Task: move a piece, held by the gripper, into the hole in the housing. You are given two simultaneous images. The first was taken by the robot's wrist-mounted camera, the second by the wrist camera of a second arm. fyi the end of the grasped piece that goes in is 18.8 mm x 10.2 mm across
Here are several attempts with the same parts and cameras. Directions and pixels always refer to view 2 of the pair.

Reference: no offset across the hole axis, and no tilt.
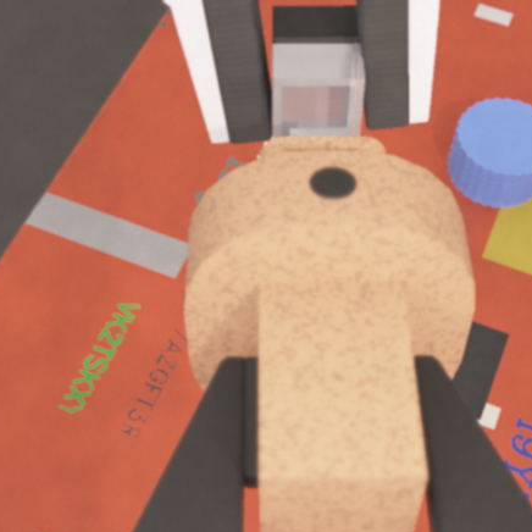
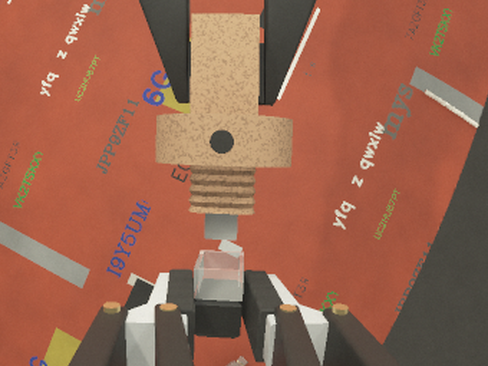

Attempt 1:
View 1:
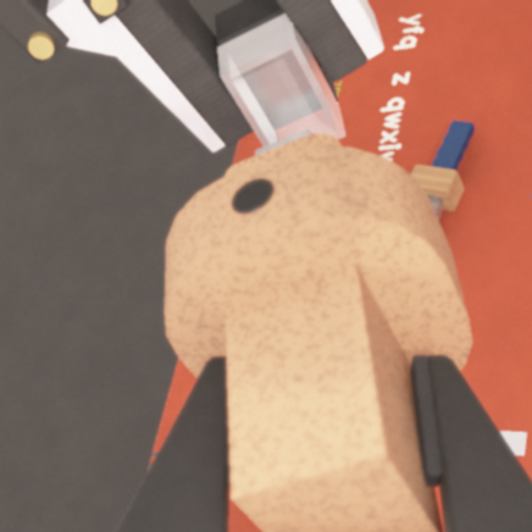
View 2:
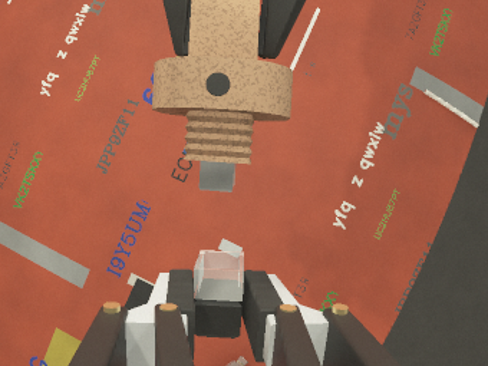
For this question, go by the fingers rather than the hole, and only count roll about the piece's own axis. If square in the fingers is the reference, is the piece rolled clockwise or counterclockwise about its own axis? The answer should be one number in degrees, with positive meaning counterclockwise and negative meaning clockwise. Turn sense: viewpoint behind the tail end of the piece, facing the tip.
24
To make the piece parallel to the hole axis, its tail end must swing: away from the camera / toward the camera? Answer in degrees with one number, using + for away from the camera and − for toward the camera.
0
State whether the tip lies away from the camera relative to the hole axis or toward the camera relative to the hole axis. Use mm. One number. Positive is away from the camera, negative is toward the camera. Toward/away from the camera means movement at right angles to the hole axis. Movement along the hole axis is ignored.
-1.7
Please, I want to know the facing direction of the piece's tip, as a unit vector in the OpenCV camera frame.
[-0.05, 0.97, 0.23]
